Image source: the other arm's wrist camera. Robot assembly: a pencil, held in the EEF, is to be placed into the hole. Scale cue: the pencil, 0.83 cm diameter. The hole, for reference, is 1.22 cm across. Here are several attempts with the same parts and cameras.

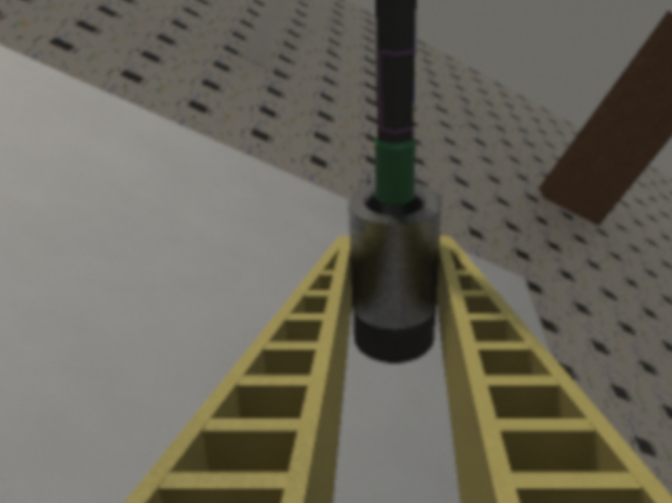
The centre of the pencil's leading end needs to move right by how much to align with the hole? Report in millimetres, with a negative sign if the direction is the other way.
0.0
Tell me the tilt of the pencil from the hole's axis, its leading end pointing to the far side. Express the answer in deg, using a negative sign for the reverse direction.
0.0
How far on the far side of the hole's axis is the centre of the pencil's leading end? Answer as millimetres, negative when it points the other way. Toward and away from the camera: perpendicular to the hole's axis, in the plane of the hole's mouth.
0.0
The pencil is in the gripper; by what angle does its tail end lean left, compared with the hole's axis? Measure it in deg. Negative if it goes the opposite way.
0.0
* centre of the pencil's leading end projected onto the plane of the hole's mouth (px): [394, 200]

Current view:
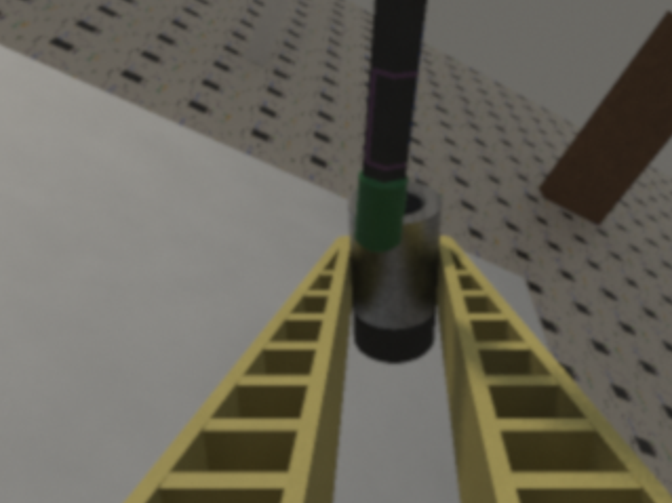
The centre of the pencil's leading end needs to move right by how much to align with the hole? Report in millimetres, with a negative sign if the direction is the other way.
3.4
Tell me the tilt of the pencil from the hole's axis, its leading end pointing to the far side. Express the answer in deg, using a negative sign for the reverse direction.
2.0
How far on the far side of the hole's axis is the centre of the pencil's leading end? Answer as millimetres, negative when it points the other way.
-24.2
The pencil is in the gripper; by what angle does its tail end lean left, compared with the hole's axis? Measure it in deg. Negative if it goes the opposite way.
-5.2
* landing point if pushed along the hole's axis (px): [377, 263]

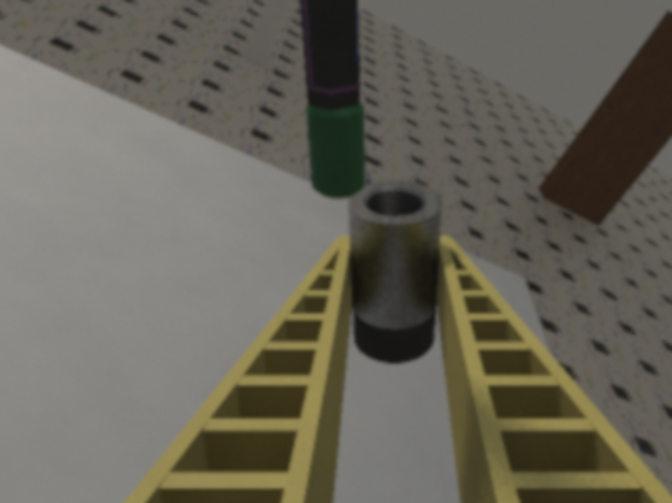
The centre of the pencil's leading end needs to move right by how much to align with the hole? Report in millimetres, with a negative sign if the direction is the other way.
9.9
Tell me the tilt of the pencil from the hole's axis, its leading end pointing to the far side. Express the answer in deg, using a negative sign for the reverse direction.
0.0
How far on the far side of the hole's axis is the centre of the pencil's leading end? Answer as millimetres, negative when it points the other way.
-31.6
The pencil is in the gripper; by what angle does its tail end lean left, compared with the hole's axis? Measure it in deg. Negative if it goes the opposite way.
-0.1
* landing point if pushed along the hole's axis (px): [343, 288]

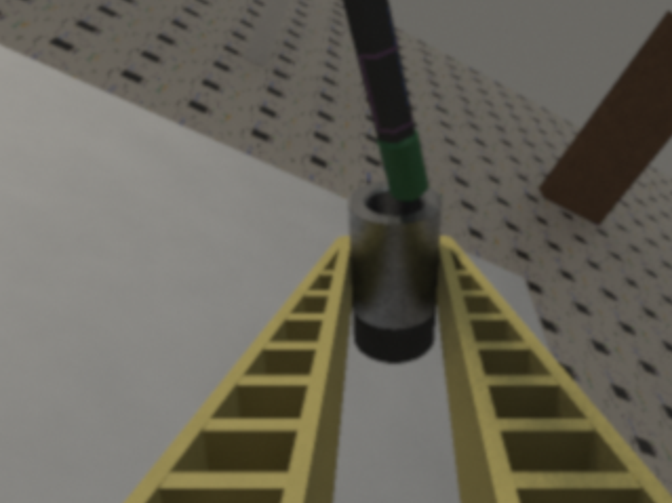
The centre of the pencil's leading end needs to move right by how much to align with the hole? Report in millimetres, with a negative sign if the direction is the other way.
-3.2
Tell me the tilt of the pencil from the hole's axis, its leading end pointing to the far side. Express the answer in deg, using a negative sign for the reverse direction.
7.1
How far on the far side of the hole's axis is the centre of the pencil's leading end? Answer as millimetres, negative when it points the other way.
-1.2
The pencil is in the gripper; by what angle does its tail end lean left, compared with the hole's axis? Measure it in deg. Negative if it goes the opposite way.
12.0
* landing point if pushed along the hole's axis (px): [410, 203]

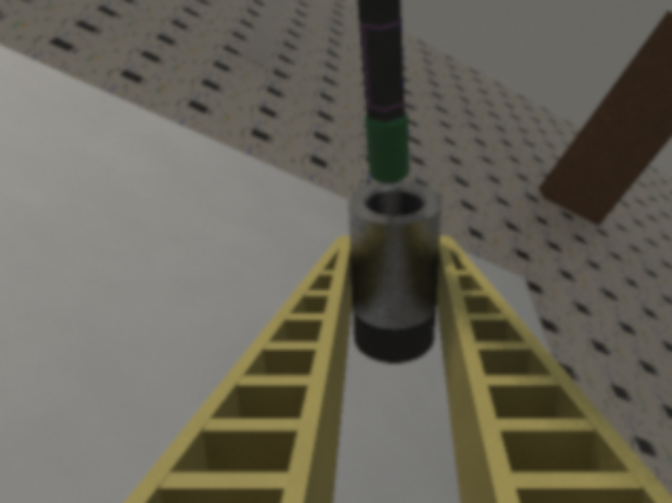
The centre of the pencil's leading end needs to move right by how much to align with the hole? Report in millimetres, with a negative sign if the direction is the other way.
1.1
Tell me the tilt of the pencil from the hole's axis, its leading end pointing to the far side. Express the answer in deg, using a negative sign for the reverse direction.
7.0
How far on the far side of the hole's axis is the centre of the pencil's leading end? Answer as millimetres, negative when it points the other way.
-2.7
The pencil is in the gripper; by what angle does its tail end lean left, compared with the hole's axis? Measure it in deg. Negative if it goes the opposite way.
2.7
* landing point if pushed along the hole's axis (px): [389, 206]

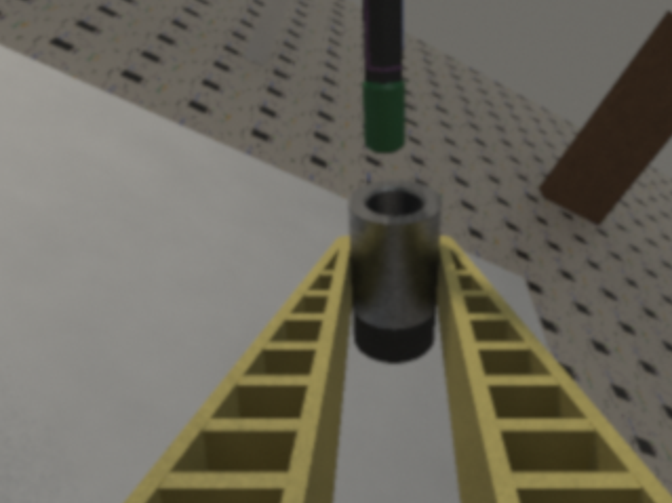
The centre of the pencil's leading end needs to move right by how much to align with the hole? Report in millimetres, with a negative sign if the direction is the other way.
2.1
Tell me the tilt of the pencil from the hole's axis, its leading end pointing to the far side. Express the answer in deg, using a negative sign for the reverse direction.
-2.4
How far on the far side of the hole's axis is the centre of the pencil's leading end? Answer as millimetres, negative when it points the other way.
0.8
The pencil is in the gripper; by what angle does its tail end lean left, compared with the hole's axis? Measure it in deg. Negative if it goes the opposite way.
0.5
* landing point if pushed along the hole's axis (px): [384, 199]
